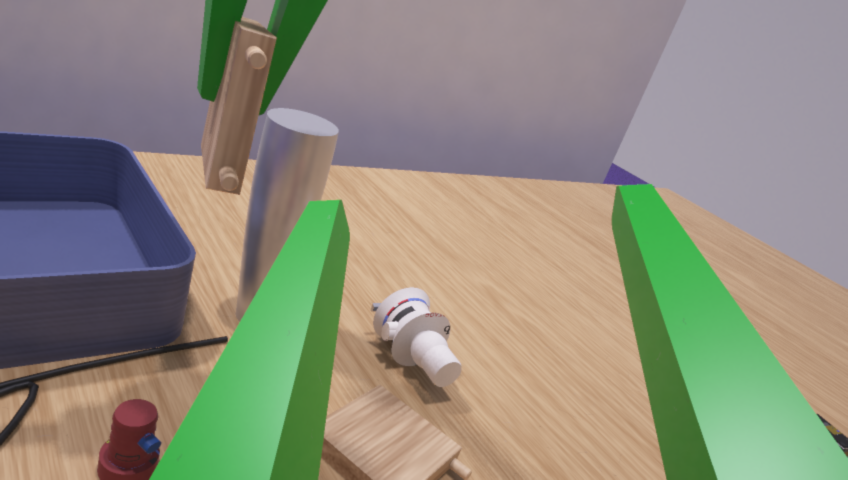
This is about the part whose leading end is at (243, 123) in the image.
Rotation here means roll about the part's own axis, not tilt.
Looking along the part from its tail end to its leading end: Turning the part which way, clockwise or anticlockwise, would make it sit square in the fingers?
anticlockwise

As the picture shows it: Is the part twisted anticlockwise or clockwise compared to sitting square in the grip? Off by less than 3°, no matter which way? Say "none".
anticlockwise

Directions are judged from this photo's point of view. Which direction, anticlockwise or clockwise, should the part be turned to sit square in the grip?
clockwise
